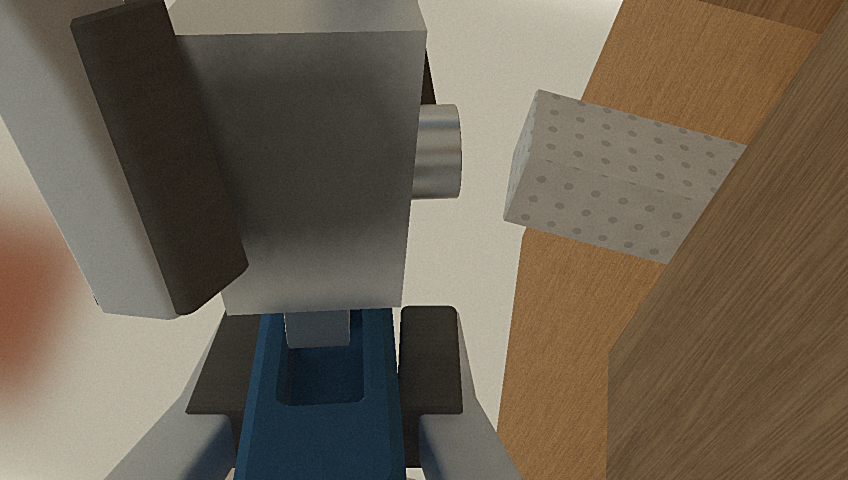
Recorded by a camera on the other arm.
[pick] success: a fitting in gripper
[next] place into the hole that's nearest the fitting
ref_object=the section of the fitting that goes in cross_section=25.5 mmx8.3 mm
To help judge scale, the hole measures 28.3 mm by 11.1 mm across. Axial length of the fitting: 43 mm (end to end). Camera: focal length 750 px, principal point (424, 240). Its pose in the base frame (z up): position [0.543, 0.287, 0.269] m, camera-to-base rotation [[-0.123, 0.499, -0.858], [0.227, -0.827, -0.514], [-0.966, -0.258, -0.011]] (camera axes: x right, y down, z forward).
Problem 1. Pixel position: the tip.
(322, 295)

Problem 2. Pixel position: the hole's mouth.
(325, 335)

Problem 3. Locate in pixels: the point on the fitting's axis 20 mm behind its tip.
(312, 172)

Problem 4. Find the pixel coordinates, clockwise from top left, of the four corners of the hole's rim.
(294, 285), (361, 282), (364, 396), (281, 401)

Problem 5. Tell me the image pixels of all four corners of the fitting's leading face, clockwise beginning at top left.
(300, 254), (349, 252), (348, 345), (289, 348)

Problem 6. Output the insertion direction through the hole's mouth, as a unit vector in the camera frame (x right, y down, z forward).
[0.00, 0.86, 0.50]

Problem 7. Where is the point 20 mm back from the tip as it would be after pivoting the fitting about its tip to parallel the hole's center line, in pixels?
(312, 172)

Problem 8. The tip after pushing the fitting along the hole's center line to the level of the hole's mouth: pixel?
(325, 335)

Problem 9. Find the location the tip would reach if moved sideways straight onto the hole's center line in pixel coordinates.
(322, 295)

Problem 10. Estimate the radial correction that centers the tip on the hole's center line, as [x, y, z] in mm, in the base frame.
[0.0, 0.0, 0.0]

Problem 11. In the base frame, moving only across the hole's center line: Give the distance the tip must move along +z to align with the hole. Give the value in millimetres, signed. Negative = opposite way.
0.0

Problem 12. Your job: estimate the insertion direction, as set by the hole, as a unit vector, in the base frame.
[0.00, -0.97, -0.23]

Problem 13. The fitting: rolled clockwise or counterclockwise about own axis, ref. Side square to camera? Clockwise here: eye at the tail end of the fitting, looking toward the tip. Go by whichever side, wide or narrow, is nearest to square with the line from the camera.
clockwise

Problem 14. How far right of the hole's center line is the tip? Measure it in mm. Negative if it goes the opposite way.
0.0

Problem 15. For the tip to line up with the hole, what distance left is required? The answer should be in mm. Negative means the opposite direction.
0.0

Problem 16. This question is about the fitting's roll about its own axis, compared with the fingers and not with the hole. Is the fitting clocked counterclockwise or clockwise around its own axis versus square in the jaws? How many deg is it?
30° counterclockwise
